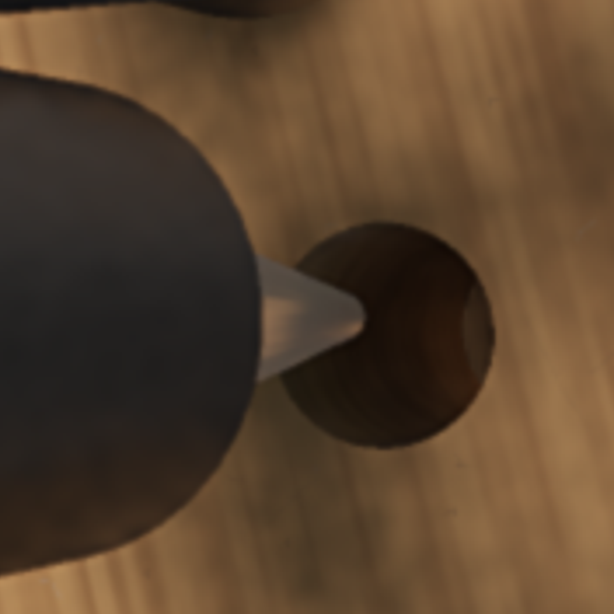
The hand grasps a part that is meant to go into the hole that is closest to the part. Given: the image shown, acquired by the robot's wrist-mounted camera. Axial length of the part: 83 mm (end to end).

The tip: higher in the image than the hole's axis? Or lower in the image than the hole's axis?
Higher

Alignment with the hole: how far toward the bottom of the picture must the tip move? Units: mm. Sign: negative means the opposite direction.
1.0

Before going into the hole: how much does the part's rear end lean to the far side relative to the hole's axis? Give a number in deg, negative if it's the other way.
-1

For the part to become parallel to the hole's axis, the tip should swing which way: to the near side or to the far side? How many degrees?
Near side, 1°

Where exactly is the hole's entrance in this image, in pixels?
(380, 335)

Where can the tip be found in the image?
(342, 316)

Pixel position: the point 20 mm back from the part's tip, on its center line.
(192, 318)

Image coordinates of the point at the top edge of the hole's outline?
(377, 222)

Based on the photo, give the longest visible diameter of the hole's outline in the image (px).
227 px

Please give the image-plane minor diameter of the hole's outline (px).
221 px

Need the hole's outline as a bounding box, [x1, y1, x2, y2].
[272, 222, 493, 448]

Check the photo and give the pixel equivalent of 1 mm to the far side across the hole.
18.8

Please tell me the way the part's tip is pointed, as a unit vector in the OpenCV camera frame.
[0.52, -0.03, 0.86]

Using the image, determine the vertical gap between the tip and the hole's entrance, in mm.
6.5 mm

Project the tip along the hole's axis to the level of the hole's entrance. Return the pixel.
(383, 315)

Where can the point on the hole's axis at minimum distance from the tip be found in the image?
(339, 337)
